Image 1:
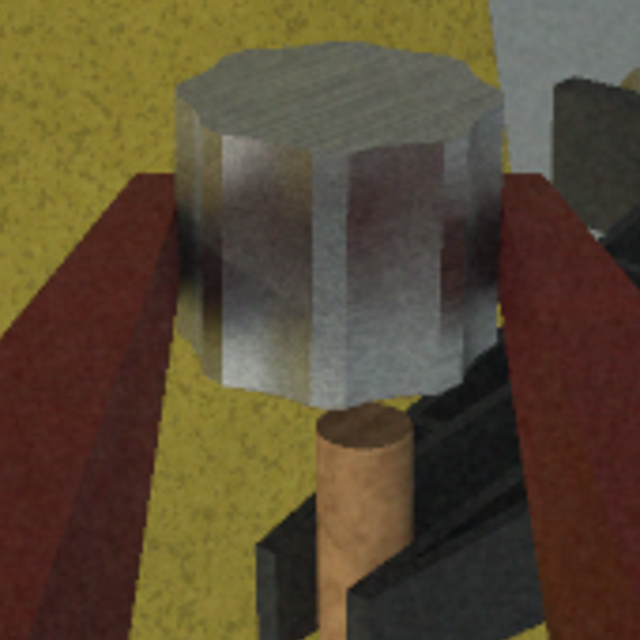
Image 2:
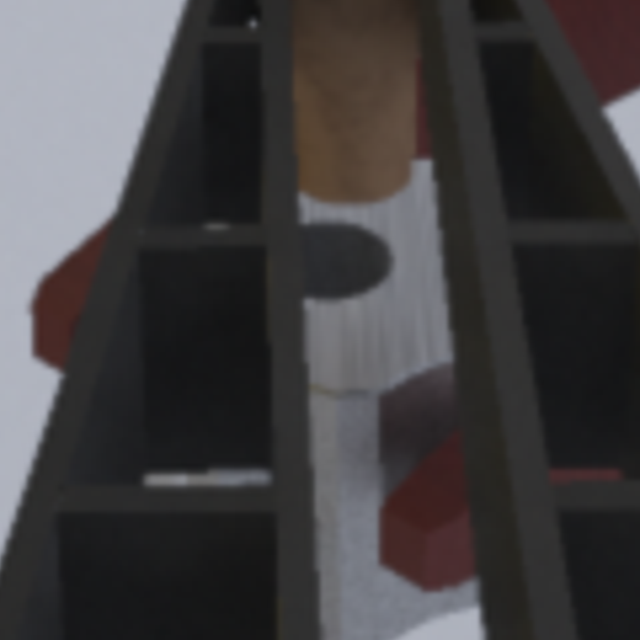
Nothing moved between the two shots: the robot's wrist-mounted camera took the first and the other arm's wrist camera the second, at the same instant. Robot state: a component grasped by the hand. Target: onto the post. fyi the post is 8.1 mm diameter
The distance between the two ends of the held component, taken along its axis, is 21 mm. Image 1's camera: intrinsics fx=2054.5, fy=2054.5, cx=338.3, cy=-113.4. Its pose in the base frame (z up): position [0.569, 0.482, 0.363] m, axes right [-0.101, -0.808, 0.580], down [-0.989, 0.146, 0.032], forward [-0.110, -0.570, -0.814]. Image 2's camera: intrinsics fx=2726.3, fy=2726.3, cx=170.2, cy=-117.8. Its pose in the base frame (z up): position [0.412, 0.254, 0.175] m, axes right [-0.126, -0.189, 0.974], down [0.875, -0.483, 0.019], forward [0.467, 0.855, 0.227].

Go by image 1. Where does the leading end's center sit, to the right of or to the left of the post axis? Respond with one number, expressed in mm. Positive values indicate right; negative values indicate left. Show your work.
Leading end at (336, 333), post at (363, 425)
Gap along the axis ≈ 8.7 mm
Pushed straight on, it lands at (338, 429)
Its miss has a component of 25.9 px left
Scale that way ≈ 11.92 px/mm
Offset = 25.9 / 11.92 = 2.2 mm
Answer: -2.2
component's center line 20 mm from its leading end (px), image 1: (339, 105)
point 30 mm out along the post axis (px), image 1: (360, 86)
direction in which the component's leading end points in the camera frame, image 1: [-0.01, 0.97, 0.24]
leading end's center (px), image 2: (327, 260)
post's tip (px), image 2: (348, 166)
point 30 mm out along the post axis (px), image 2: (344, 530)
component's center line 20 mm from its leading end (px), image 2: (333, 497)
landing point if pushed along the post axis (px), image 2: (328, 148)
